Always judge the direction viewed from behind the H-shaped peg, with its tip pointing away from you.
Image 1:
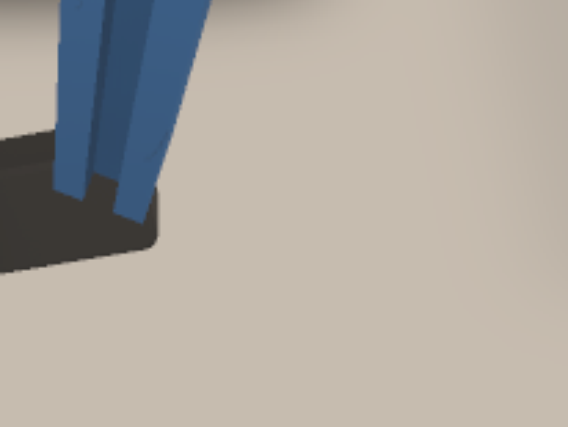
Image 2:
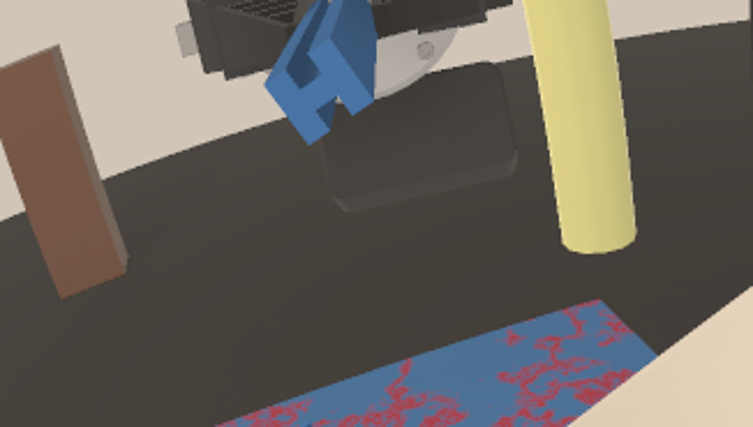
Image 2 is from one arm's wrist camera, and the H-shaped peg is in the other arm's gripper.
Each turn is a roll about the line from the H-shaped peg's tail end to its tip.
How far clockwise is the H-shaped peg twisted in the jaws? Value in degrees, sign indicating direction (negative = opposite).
22
